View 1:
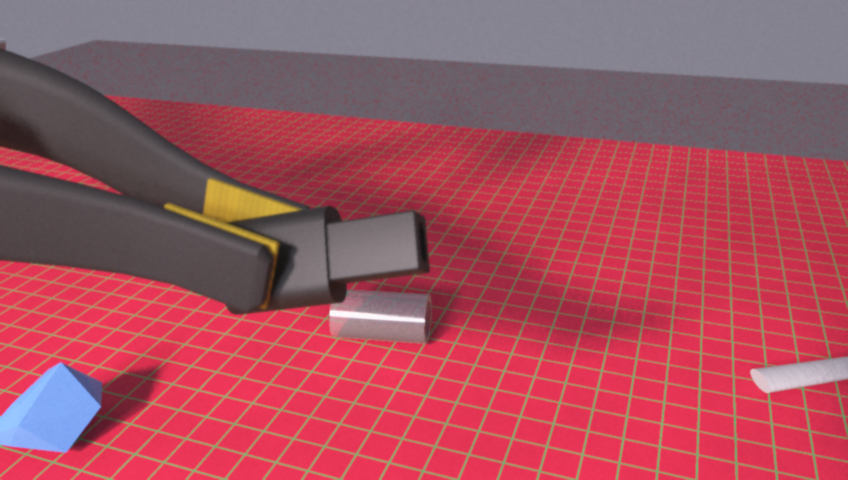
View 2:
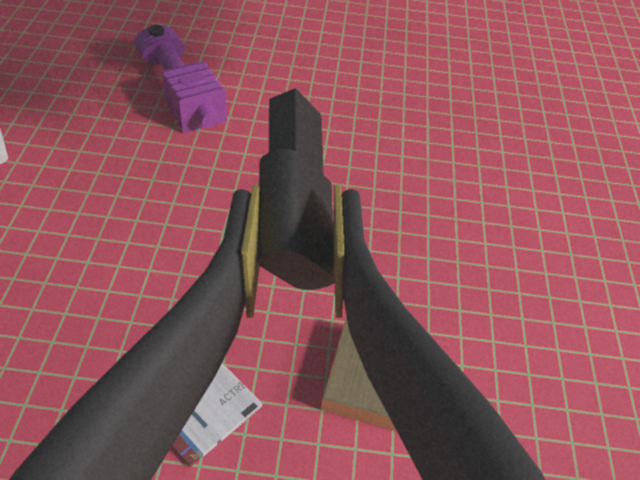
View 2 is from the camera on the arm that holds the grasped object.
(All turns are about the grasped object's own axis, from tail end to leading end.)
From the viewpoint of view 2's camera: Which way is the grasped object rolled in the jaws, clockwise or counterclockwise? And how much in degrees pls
30.7° counterclockwise
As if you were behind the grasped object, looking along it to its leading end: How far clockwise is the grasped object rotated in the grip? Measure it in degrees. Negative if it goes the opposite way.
-30.7
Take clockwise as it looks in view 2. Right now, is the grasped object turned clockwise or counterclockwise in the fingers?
counterclockwise
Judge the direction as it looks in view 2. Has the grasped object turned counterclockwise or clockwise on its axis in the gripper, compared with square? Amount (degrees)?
30.7° counterclockwise
